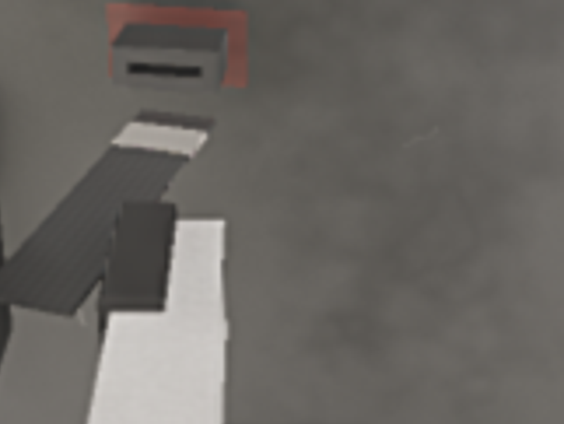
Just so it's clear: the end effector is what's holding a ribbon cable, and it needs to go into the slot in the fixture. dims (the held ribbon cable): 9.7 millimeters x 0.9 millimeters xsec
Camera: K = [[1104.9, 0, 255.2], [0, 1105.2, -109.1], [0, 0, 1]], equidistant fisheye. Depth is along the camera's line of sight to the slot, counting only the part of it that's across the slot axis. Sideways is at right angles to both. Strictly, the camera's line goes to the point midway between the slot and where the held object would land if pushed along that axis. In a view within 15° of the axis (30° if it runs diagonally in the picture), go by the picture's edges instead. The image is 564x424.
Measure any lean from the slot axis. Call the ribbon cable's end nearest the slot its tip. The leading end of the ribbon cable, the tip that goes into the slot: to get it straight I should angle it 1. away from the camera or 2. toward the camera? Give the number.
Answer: 1
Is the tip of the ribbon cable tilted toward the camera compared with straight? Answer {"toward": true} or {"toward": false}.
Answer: {"toward": true}
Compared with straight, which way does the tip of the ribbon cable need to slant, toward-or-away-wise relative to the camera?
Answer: Away from the camera
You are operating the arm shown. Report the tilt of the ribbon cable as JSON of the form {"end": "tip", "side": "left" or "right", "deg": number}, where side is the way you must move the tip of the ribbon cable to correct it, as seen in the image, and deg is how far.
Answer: {"end": "tip", "side": "left", "deg": 8}
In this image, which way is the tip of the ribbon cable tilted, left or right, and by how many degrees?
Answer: Right, 8 degrees
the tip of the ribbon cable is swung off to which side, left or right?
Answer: right
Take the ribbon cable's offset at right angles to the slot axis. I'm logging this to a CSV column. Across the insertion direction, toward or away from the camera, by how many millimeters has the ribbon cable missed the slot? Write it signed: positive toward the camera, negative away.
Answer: 2.0
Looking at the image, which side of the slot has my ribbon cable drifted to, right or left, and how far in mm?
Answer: Right, 4.3 mm
